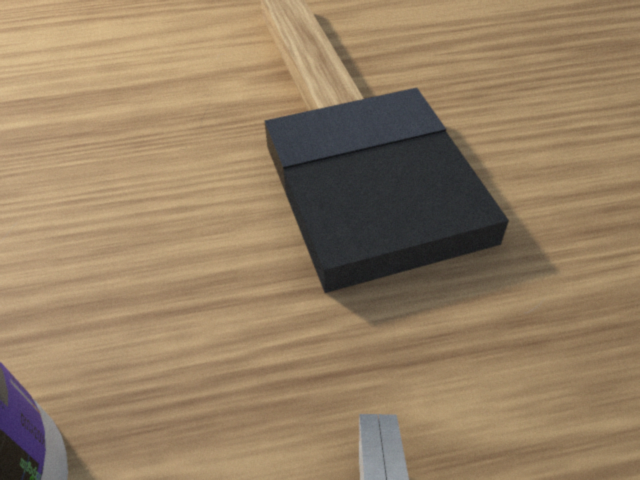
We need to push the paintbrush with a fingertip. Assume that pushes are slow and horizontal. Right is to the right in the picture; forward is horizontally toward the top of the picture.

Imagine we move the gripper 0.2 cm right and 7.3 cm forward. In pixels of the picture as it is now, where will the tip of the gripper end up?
(368, 215)

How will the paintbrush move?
It slides along with almost no turn.
